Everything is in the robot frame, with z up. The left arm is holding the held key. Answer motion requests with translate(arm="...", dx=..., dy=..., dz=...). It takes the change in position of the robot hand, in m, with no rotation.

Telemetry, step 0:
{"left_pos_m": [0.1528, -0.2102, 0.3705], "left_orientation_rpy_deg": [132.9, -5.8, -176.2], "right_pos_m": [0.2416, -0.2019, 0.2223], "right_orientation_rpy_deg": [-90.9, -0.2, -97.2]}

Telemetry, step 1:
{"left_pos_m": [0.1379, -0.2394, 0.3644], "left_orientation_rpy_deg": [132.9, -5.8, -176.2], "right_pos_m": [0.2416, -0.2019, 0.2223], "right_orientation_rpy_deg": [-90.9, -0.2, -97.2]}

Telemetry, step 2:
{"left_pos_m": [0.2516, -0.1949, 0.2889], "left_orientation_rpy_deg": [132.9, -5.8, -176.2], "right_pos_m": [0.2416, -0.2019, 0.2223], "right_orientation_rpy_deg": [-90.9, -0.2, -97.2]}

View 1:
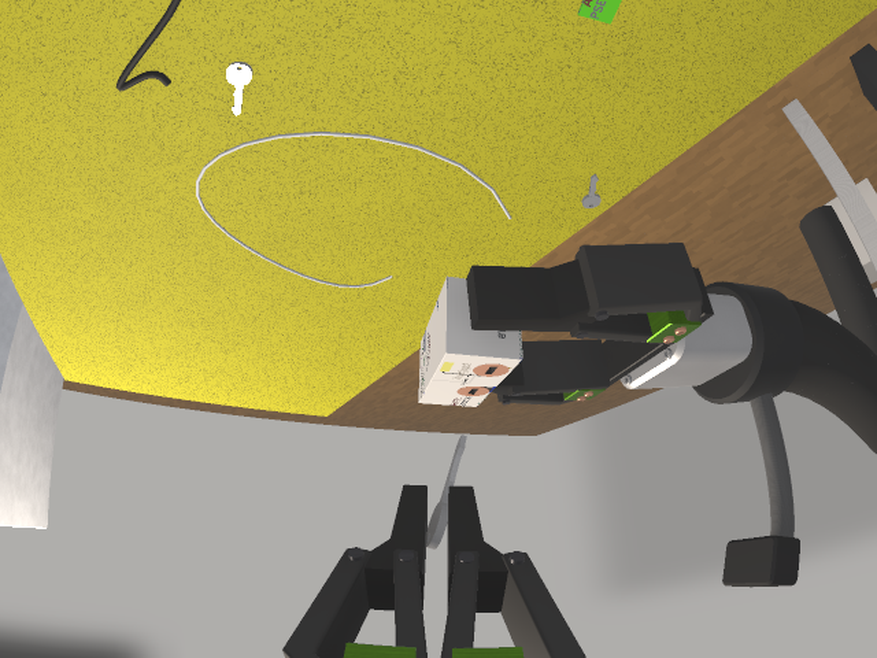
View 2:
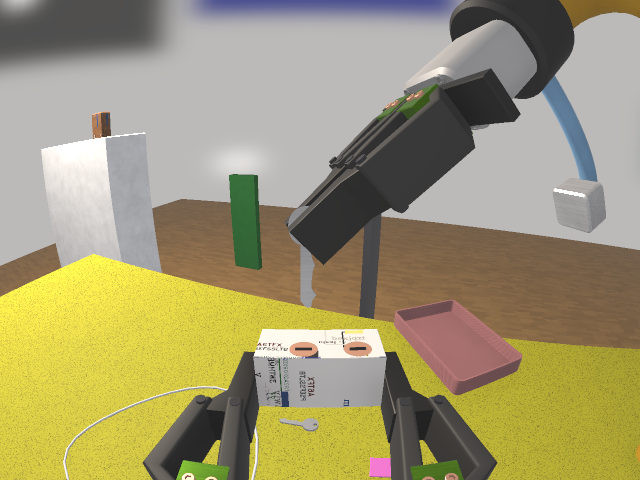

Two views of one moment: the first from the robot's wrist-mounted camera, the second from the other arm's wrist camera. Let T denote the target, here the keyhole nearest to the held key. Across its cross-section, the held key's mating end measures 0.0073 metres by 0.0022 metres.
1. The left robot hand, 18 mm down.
translate(arm="left", dx=0.0000, dy=0.0000, dz=-0.0180)
